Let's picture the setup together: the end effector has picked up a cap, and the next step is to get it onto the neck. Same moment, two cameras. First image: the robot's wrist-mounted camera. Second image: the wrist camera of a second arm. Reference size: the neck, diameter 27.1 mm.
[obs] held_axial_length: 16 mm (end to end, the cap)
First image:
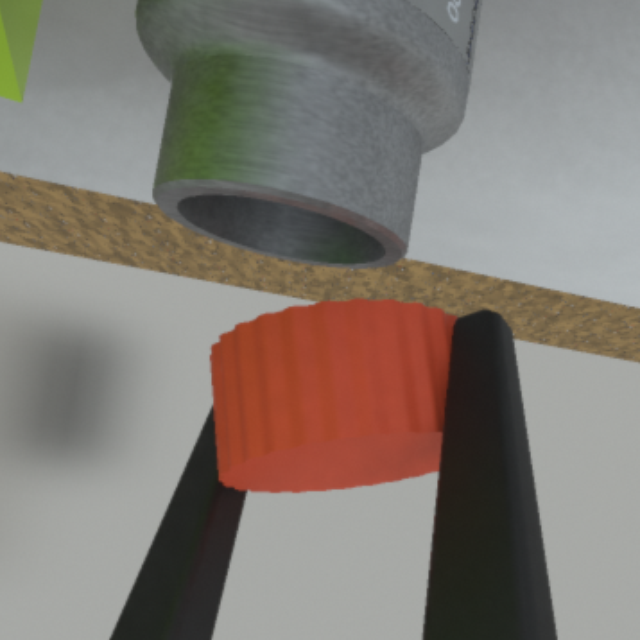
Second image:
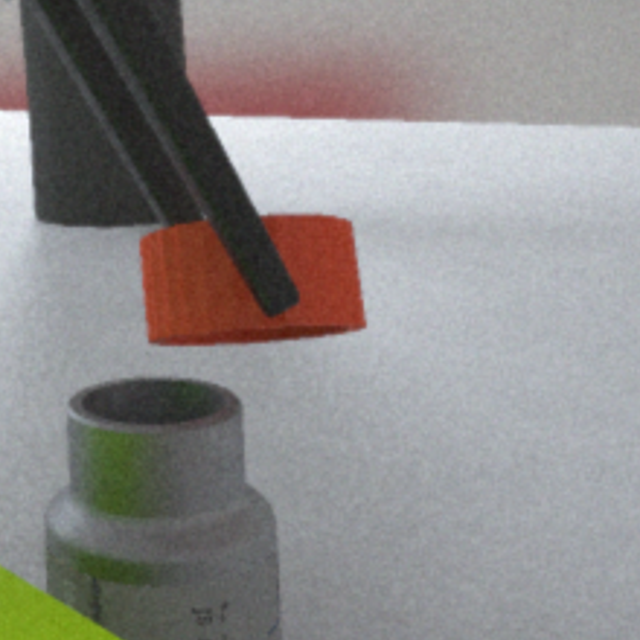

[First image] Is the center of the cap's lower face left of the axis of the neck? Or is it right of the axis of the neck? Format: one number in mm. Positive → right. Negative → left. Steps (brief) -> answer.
Leading end at (345, 349), neck at (285, 233)
Gap along the axis ≈ 10.1 mm
Pushed straight on, it lands at (356, 275)
Its miss has a component of 76.4 px right
Scale that way ≈ 8.58 px/mm
Offset = 76.4 / 8.58 = 8.9 mm
So: 8.9
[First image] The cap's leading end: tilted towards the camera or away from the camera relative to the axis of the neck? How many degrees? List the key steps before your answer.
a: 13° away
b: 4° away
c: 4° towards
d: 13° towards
If it were straight, the cap would be seen about 83° from end-on
It's seen about 70° from end-on
Its back end leans 83 - 70 = 13° towards the camera, so its leading end points away from the camera
So: a
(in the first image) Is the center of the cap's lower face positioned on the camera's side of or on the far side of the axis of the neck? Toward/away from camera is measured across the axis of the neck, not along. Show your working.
The first image: leading end at (345, 349), neck at (285, 233)
The second image: leading end at (255, 335), neck at (153, 400)
Let g be the gap along the axis, d the offset away from the first image's camera, and s the offset to the right in the first image
s ≈ 8.9 mm
In the first image it looks 13.0 mm out along the axis: 0.97 g + 0.25 d - 0.01 s = 13.0
In the second image it looks 16.0 mm across the axis (right is positive): 0.79 d + 0.61 s = 16.0
Solving: g = 10.0 mm, d = 13.4 mm
So: Far side
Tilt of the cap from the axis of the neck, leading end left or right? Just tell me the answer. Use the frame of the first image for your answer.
Left
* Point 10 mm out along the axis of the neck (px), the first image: (271, 321)
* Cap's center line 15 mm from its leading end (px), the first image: (358, 460)
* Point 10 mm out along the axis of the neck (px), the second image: (150, 336)
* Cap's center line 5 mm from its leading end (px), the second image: (252, 302)
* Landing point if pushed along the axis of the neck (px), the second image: (258, 401)
